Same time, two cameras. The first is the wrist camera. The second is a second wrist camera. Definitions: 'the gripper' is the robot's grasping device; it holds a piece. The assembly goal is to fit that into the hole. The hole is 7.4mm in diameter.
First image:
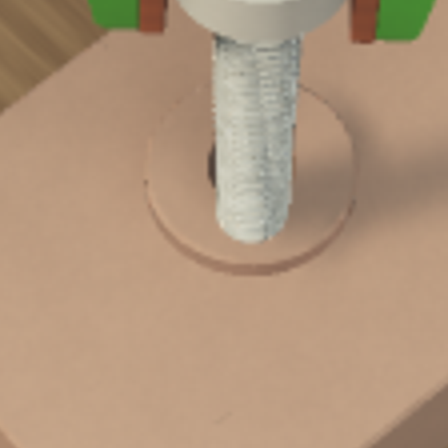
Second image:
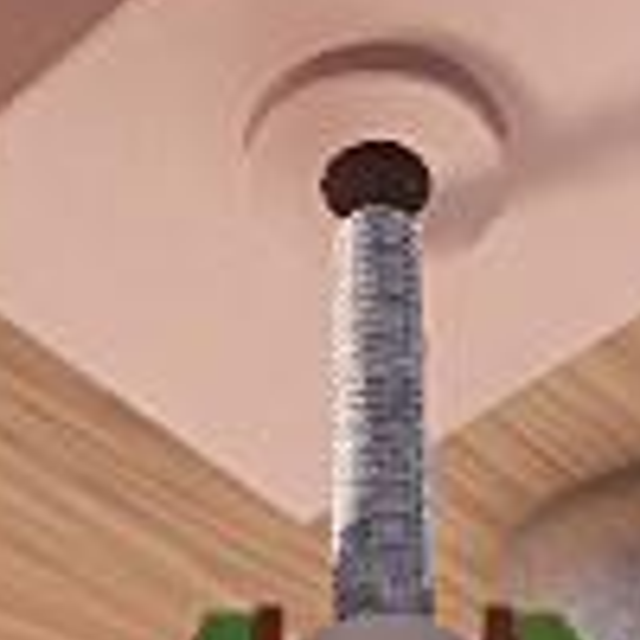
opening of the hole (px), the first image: (251, 165)
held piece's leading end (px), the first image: (251, 212)
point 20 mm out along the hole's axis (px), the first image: (257, 58)
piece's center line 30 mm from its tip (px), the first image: (258, 32)
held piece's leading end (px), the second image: (377, 238)
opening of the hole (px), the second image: (376, 185)
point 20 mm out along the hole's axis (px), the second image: (381, 403)
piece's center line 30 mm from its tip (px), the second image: (382, 568)
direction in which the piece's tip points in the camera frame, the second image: [0.01, -0.78, 0.62]
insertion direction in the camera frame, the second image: [0.00, -0.81, 0.59]
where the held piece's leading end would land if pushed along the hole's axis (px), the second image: (377, 236)
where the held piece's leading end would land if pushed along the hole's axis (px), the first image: (251, 213)

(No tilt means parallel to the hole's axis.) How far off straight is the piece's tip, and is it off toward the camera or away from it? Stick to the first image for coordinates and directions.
2°, toward the camera

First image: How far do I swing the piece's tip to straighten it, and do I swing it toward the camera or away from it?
2°, away from the camera

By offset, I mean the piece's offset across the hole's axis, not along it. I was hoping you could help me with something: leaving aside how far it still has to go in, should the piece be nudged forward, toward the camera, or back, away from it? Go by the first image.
back

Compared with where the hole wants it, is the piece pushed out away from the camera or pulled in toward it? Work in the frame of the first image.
Pulled in

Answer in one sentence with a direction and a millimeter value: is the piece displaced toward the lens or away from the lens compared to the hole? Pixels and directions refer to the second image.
It is displaced 4.4 mm away from the lens.

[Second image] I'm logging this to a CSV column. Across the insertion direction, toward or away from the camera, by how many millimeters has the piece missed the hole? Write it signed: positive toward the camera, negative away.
-4.4

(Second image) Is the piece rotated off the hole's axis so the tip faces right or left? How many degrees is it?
0°
